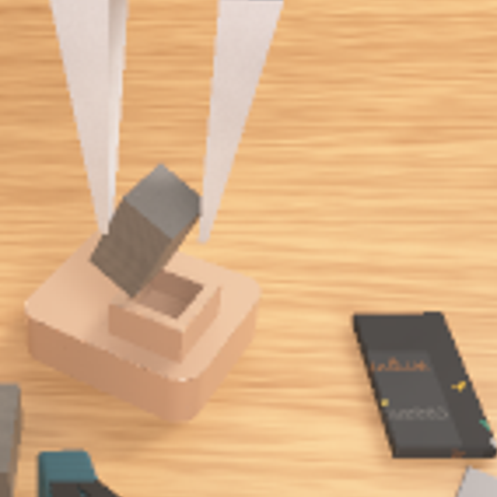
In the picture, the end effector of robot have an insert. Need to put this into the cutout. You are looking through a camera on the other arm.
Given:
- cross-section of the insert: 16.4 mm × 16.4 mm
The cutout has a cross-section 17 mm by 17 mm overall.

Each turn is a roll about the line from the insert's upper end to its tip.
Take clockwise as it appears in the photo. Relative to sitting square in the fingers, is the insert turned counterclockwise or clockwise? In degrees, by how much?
clockwise, 30°
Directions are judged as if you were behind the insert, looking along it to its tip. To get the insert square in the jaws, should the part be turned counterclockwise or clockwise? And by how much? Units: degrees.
counterclockwise, 30°
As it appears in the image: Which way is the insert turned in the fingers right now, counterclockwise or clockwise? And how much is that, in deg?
clockwise, 30°
